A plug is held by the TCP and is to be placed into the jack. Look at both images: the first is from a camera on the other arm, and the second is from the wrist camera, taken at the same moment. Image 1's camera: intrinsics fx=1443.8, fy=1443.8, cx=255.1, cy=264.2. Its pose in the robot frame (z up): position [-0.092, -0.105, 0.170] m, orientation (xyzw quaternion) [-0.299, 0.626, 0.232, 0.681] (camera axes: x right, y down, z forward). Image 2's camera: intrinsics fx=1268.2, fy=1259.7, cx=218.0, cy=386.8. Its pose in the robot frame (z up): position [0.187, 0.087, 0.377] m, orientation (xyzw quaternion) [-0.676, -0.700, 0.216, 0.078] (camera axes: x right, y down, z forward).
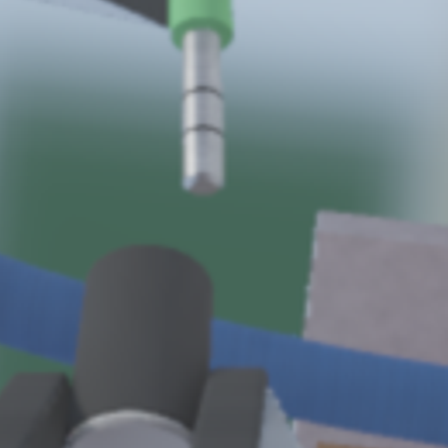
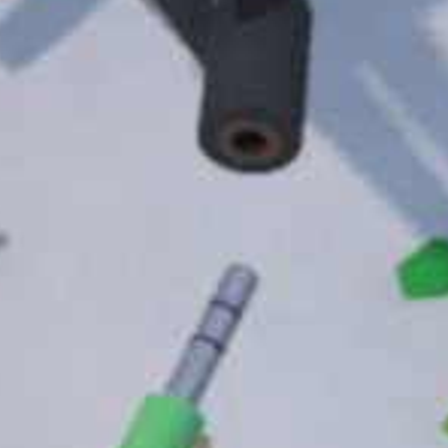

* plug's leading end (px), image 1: [203, 188]
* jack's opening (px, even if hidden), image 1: [149, 288]
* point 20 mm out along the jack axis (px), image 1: [157, 198]
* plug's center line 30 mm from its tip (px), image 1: [201, 36]
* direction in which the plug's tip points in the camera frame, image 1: [0.03, 0.88, -0.47]
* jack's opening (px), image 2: [249, 142]
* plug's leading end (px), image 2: [244, 271]
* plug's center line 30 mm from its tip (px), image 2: [174, 411]
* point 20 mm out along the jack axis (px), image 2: [240, 232]
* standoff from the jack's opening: 0.023 m
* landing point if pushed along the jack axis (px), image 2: [255, 168]
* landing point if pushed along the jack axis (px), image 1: [197, 290]
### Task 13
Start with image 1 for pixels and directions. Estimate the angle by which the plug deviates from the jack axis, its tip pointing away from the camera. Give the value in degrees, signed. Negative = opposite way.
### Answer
+17
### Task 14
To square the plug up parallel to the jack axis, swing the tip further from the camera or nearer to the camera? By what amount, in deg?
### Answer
nearer, 17°
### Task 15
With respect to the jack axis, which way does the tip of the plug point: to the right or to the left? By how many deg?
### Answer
right, 4°
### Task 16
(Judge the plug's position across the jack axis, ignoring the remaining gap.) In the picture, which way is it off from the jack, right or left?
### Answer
right
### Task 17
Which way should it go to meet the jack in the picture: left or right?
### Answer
Left
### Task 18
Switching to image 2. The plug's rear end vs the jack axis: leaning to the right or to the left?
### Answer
left
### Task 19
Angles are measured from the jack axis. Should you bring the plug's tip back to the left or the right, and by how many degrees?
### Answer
The left, 18°
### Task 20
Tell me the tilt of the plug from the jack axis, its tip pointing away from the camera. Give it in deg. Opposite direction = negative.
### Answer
-1
